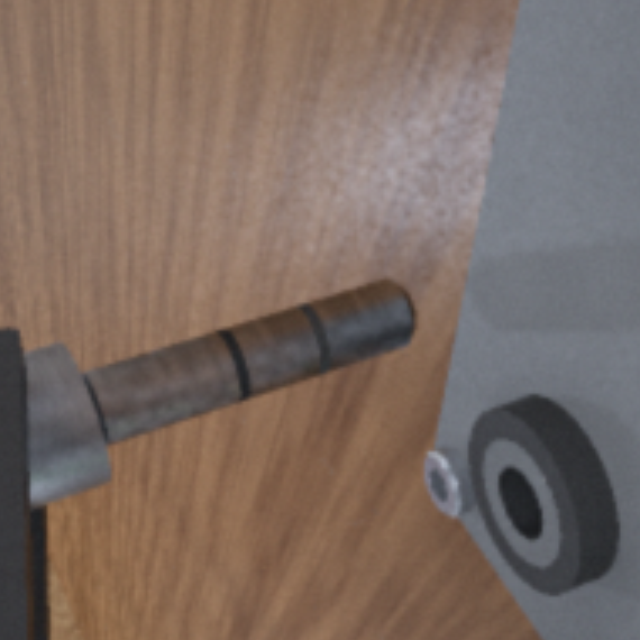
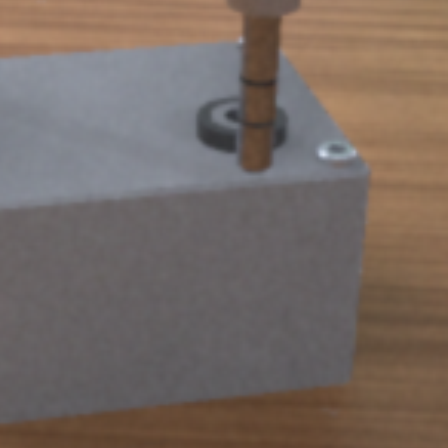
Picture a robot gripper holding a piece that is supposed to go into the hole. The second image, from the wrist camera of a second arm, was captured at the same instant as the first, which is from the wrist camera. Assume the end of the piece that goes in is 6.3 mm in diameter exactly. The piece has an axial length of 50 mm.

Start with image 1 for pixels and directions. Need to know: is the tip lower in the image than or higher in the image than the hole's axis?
Higher
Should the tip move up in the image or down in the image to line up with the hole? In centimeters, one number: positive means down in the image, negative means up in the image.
1.90
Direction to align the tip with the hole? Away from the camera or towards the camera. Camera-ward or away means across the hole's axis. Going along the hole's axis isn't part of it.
Towards
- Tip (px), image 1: (404, 309)
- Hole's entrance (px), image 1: (520, 503)
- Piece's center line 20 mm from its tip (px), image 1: (197, 376)
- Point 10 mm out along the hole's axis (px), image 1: (416, 544)
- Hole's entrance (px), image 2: (242, 116)
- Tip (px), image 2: (253, 167)
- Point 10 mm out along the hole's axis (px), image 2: (245, 65)
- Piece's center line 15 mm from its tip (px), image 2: (258, 87)
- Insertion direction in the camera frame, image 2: [-0.02, 0.87, 0.49]
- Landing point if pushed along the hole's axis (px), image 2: (253, 168)
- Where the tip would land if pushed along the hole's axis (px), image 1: (405, 309)
